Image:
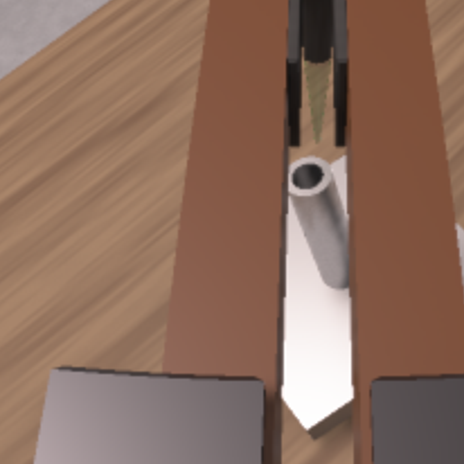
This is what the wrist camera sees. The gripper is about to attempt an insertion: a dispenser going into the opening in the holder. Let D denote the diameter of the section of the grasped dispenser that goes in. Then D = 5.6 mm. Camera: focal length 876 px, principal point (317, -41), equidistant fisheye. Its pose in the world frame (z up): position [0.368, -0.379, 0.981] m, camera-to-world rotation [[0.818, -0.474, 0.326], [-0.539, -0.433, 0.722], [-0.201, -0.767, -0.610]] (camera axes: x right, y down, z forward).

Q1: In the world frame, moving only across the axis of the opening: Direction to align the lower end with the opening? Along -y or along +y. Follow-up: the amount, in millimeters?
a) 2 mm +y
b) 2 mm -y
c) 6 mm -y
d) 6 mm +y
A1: c
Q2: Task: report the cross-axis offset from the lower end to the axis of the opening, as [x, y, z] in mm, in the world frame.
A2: [-6.8, -6.3, 0.0]
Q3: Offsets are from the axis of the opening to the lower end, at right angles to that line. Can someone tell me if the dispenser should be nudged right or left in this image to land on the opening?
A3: It should be nudged left.
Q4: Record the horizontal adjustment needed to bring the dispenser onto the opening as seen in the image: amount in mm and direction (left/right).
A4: 4 mm left
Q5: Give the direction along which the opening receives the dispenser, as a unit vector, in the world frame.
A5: [0.00, 0.00, -1.00]
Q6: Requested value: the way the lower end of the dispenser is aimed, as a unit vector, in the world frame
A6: [-0.18, 0.10, -0.98]
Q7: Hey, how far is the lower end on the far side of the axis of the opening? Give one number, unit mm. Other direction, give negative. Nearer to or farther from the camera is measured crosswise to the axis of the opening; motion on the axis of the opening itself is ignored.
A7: +8
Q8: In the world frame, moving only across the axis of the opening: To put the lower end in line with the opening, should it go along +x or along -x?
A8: -x
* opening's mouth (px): (307, 176)
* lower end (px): (317, 141)
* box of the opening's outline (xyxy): [291, 163, 323, 189]
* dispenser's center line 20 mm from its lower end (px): (317, 78)
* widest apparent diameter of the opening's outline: 33 px
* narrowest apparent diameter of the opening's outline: 25 px
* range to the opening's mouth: 18.9 cm
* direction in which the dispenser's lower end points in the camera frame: [0.00, 0.79, 0.61]
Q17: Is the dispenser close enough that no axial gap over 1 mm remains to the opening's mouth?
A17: yes
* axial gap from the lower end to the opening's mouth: 0 mm
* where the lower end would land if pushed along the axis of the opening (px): (317, 142)
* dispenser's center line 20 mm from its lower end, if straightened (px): (297, 80)
